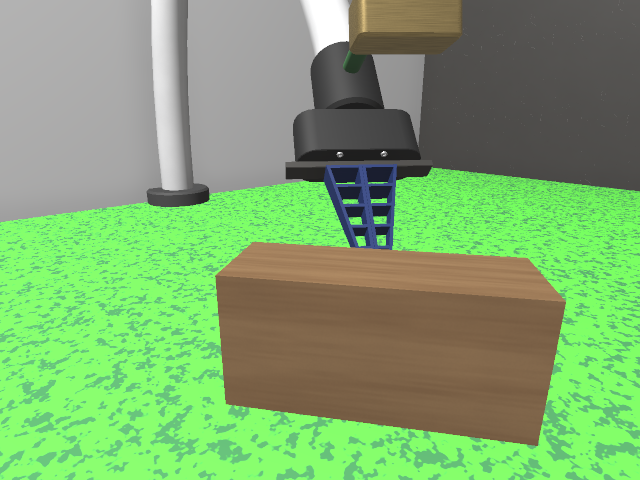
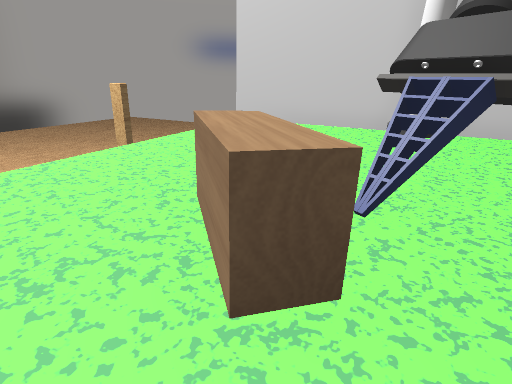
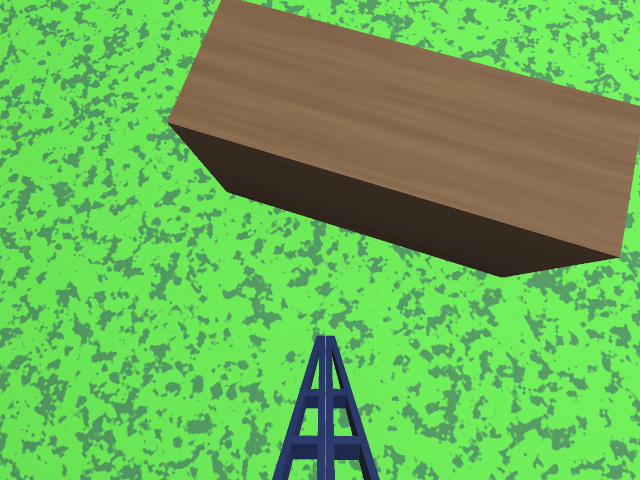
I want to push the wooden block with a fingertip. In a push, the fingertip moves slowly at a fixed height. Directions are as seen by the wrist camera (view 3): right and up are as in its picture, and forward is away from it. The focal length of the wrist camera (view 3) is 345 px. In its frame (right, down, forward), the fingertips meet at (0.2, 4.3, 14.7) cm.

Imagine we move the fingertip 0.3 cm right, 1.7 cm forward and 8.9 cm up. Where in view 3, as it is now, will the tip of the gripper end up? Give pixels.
(330, 142)

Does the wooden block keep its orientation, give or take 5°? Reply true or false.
false

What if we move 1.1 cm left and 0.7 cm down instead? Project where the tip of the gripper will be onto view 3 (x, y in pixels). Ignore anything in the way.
(299, 355)

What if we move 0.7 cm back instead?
(325, 344)
